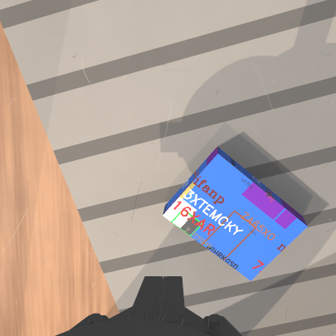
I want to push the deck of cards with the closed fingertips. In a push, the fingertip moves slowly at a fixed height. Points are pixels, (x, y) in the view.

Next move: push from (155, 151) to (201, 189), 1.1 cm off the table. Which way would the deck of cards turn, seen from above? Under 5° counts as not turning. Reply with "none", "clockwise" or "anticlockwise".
none
